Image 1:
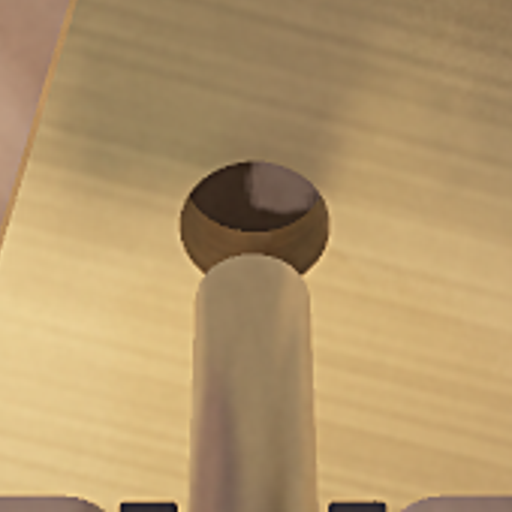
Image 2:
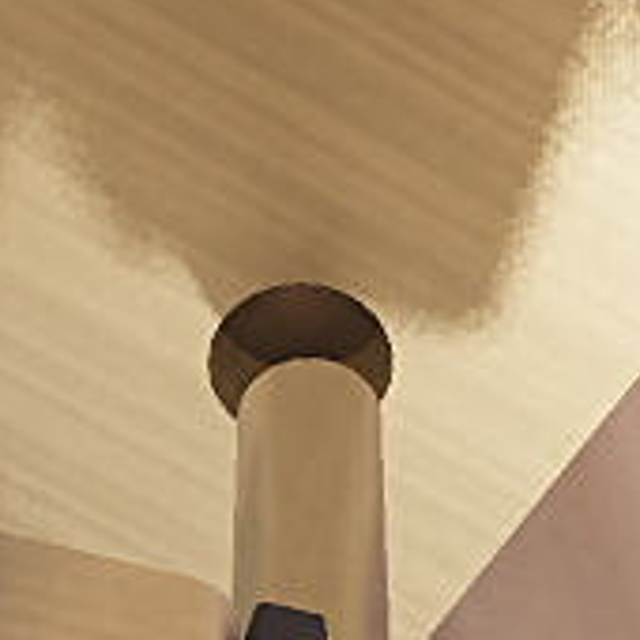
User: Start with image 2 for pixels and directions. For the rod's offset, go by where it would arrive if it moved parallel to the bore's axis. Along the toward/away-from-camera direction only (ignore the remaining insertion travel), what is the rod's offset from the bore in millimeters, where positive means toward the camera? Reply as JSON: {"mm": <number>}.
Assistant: {"mm": 0.9}
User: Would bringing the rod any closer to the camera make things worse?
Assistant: Yes
